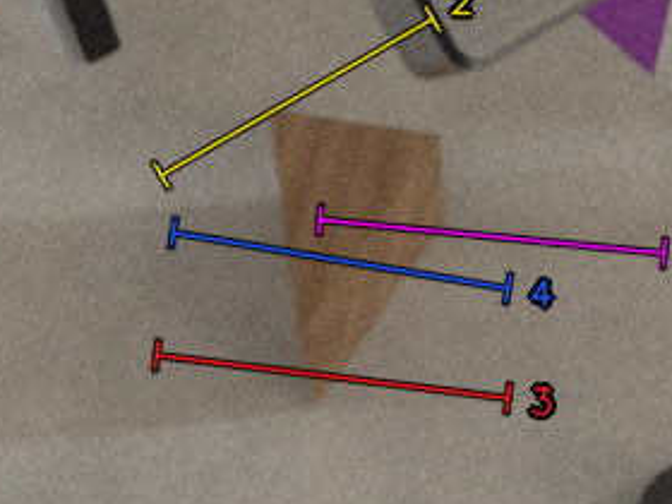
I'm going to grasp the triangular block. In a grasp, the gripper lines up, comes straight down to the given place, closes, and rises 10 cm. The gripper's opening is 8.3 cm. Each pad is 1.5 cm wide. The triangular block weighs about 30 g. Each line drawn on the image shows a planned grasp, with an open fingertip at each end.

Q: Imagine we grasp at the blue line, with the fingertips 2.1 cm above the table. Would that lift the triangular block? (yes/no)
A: yes
